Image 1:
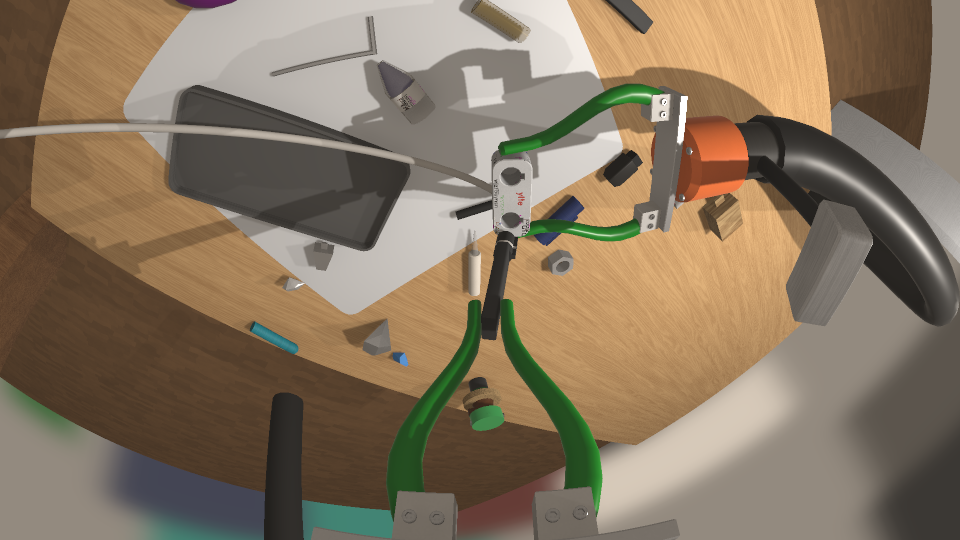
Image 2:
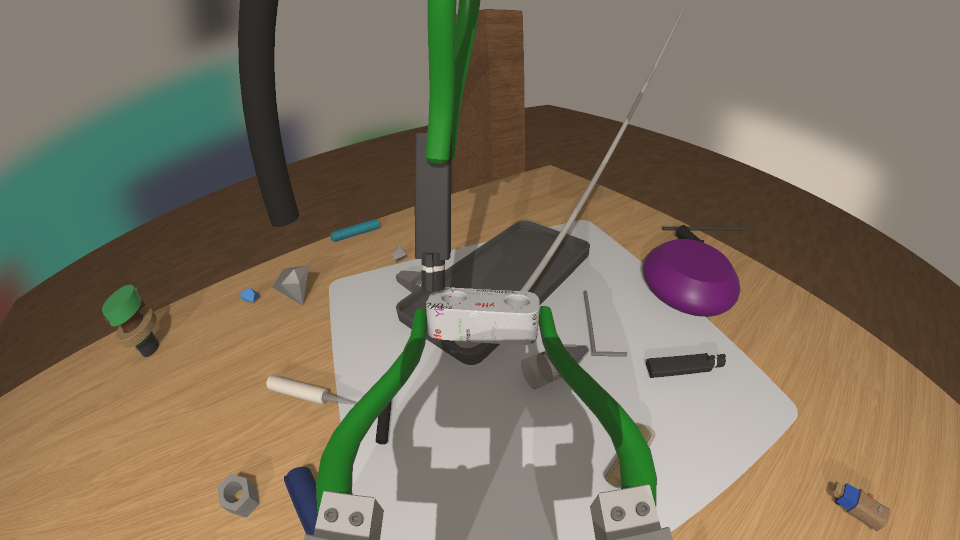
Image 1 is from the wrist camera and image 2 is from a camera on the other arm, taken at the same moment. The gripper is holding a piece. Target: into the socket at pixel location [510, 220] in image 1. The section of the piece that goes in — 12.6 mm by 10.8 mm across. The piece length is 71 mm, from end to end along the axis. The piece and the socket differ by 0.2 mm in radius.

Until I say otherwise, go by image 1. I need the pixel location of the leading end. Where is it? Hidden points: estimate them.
(506, 237)

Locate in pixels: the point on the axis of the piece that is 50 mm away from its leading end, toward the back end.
(494, 296)

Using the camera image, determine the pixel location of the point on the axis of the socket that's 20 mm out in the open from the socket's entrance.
(512, 241)

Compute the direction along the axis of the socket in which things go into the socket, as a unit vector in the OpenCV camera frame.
[0.00, -0.66, 0.75]

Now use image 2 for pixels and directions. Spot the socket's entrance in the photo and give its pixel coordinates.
(454, 296)

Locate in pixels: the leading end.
(433, 288)

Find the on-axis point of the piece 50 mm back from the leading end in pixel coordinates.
(433, 180)

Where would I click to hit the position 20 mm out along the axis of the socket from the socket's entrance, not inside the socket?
(452, 256)

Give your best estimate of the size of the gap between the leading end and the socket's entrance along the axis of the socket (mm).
2.6 mm

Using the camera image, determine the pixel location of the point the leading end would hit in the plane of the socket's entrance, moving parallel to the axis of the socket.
(433, 293)

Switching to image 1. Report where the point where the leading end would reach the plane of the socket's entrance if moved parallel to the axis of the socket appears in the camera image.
(505, 235)

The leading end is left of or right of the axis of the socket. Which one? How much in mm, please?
Left, 3.5 mm

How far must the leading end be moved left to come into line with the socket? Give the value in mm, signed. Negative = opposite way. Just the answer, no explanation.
-3.5

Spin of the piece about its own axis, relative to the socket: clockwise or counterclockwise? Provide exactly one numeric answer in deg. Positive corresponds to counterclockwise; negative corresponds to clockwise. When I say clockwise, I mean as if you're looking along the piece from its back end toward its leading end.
0.0

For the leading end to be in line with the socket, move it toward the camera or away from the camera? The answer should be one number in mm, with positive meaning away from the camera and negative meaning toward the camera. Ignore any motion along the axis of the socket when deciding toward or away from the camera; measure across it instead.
-10.1

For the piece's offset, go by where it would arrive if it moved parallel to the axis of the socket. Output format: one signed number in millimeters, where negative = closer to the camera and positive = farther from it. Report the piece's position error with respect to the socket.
10.1

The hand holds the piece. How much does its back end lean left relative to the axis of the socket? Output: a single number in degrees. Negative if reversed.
9.3

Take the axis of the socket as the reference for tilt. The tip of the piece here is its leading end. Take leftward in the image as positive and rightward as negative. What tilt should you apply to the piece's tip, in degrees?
9.3°

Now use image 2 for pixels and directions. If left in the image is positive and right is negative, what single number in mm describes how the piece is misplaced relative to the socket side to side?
+9.5 mm

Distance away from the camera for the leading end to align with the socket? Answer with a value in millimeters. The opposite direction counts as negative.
-4.8

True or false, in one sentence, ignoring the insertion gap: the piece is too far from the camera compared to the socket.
True, it is too far from the camera.
